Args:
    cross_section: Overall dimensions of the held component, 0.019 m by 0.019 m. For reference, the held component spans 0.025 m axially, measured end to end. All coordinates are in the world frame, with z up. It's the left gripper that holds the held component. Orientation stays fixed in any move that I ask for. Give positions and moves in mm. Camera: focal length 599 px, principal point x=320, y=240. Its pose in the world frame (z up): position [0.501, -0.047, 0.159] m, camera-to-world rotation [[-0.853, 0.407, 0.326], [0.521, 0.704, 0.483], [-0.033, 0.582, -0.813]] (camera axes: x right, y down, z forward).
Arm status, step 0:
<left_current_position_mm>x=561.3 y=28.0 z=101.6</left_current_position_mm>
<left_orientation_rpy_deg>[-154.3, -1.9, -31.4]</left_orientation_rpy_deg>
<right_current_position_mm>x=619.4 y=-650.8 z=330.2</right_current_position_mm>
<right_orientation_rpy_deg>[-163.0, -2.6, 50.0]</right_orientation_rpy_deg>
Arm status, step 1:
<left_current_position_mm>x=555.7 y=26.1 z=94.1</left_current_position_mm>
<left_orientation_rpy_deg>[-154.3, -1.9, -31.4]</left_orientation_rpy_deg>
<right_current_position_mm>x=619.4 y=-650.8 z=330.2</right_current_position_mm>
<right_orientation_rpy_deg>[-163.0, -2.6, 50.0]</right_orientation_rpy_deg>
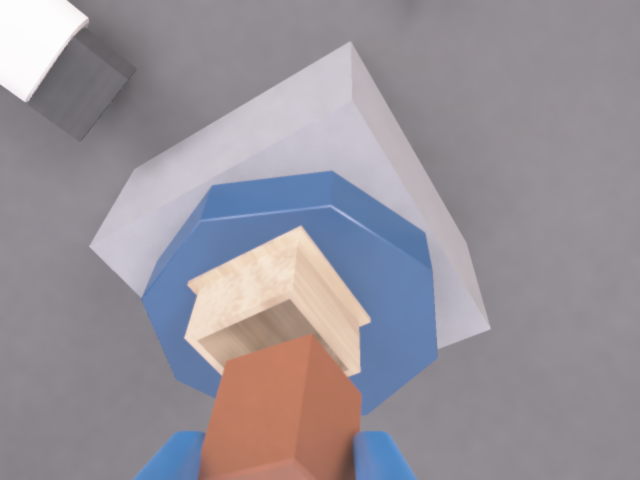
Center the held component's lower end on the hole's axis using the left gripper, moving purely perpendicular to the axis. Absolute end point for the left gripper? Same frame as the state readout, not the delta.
x=561.4 y=25.9 z=94.1
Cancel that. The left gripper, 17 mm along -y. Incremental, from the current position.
x=0.0 y=-17.0 z=0.0
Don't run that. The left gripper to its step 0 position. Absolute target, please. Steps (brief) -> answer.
Now at x=555.7 y=26.1 z=94.1
Move by x=5.6 y=1.9 z=7.5
x: 555.7 + 5.6 = 561.3
y: 26.1 + 1.9 = 28.0
z: 94.1 + 7.5 = 101.6
Answer: x=561.3 y=28.0 z=101.6
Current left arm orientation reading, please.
[-154.3, -1.9, -31.4]
